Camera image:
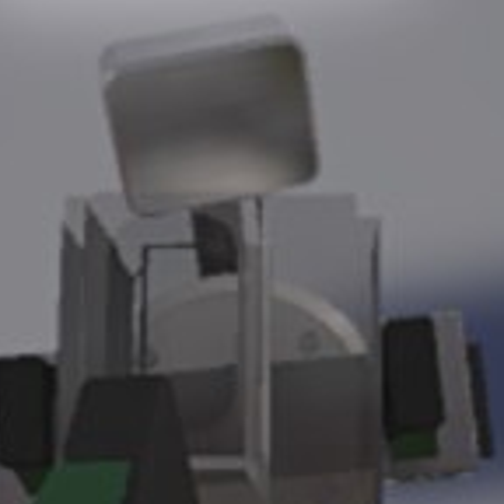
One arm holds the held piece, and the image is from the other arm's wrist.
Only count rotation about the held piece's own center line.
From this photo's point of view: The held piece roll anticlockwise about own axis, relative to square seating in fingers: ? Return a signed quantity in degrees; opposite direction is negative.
-5.5
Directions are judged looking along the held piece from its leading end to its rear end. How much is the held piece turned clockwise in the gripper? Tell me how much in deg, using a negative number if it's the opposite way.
5.5
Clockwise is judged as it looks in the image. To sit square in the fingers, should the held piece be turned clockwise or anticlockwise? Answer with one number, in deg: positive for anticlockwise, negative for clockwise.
5.5
